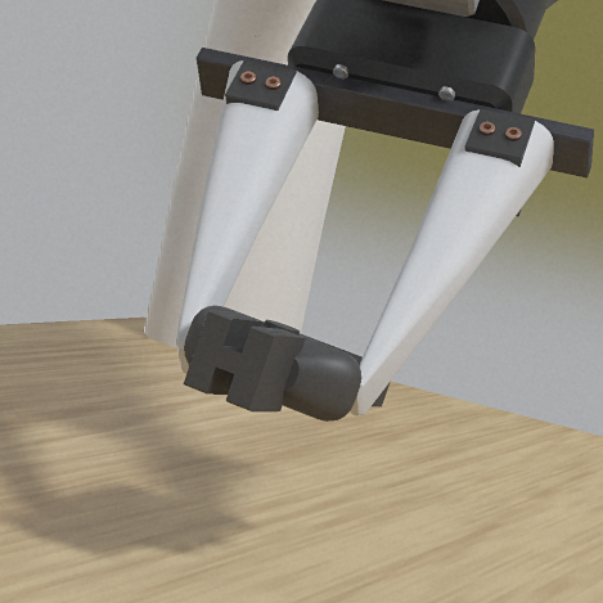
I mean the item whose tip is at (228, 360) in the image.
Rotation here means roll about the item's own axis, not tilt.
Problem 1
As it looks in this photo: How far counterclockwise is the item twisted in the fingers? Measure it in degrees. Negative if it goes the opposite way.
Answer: -6.5
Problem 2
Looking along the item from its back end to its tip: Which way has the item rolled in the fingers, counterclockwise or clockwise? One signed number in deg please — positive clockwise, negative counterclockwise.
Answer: -6.5
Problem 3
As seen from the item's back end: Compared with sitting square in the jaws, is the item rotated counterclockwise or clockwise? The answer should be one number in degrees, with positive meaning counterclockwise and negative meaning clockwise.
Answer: +6.5
